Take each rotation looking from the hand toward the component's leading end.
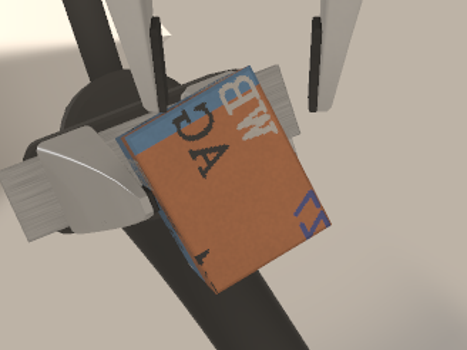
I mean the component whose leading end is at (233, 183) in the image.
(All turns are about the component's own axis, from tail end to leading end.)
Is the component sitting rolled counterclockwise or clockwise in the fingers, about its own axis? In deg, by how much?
9° clockwise
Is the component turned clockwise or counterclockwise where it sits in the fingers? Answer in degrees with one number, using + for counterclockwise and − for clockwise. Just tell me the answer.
-9
